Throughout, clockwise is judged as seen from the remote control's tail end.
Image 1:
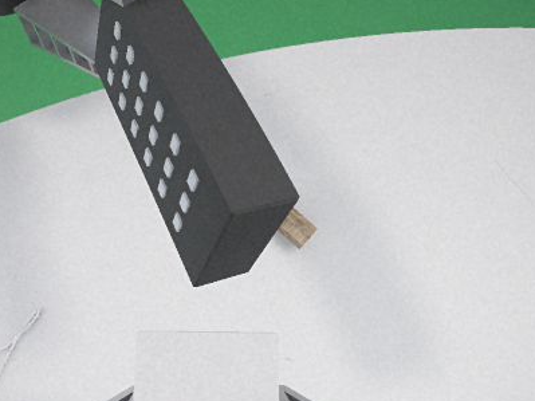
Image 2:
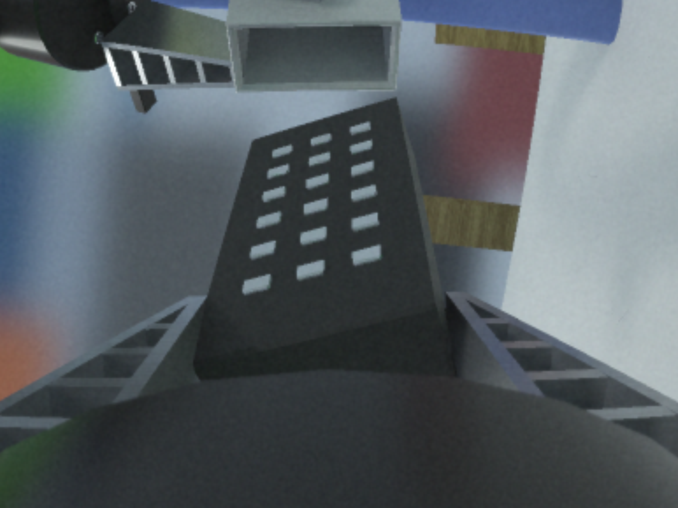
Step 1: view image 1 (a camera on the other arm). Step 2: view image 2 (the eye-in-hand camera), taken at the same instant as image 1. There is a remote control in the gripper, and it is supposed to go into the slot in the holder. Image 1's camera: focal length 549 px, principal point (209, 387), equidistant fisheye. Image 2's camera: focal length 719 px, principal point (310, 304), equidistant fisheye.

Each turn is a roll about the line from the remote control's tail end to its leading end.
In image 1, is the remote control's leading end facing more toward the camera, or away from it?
Toward
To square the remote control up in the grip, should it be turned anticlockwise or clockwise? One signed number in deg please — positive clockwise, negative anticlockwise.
17
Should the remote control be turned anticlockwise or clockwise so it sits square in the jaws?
Clockwise
